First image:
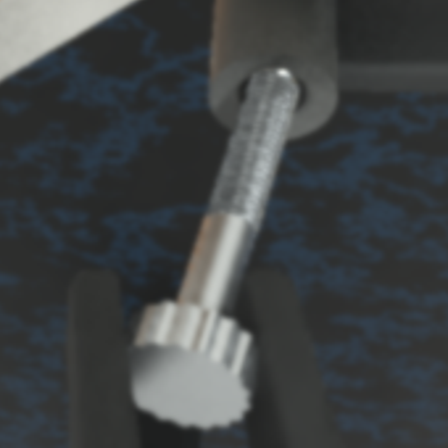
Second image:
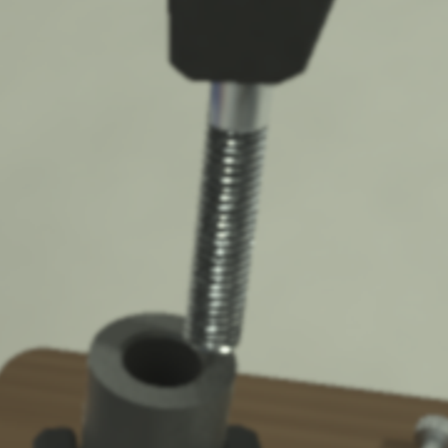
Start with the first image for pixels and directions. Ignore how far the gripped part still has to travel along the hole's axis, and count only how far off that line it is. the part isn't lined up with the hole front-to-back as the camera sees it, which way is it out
forward, toward the camera

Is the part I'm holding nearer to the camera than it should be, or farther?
It's nearer than it should be.

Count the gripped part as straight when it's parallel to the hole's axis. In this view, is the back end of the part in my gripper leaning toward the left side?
Yes

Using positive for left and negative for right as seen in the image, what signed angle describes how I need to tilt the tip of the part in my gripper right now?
11°
